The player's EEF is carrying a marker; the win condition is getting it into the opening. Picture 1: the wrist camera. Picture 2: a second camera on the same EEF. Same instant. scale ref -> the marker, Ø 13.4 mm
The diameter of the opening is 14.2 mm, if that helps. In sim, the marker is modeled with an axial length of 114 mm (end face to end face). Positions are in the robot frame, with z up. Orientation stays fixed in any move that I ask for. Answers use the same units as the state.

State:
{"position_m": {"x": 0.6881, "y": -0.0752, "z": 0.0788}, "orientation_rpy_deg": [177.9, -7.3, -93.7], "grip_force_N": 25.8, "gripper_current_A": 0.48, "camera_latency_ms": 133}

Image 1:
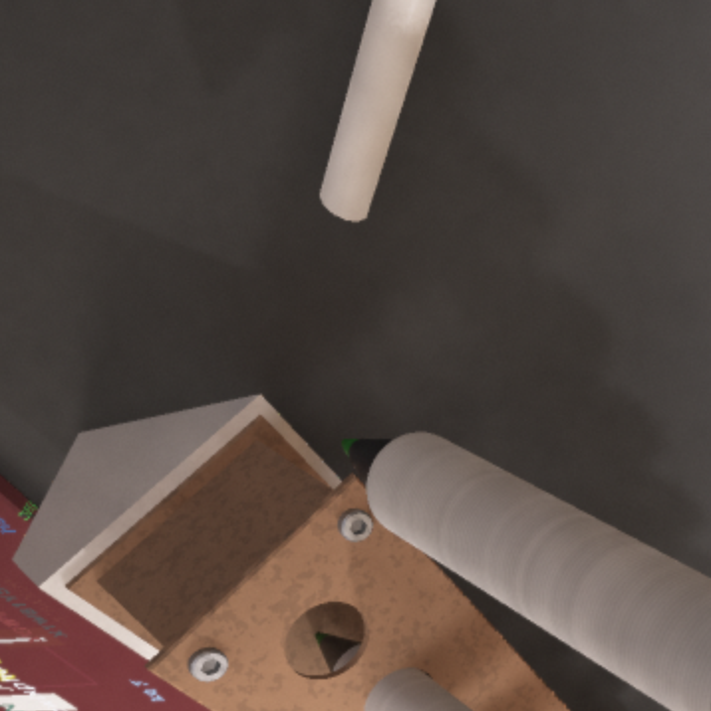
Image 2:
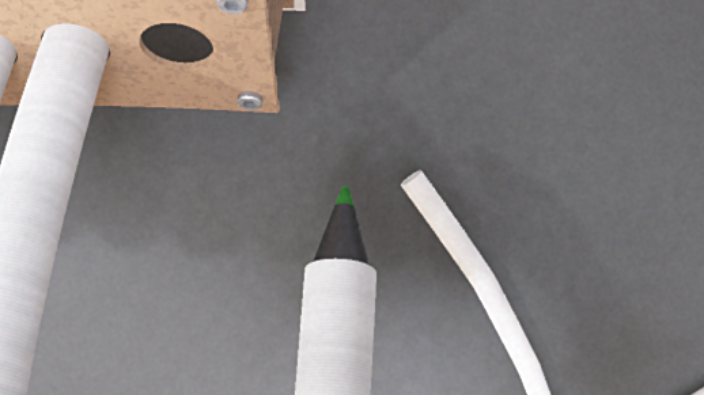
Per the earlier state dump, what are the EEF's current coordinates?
{"x": 0.6881, "y": -0.0752, "z": 0.0788}
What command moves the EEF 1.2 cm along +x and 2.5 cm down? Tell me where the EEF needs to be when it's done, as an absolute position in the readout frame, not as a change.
{"x": 0.7001, "y": -0.0752, "z": 0.0538}
